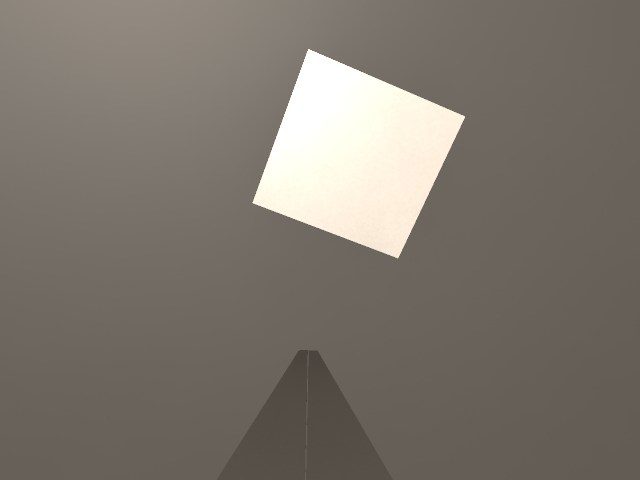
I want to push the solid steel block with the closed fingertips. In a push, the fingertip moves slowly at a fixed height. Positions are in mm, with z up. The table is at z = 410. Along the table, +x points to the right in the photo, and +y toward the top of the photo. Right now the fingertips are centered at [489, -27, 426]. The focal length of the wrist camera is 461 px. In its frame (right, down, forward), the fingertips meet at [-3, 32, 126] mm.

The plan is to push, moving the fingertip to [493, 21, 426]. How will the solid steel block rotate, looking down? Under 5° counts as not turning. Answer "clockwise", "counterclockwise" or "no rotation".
clockwise
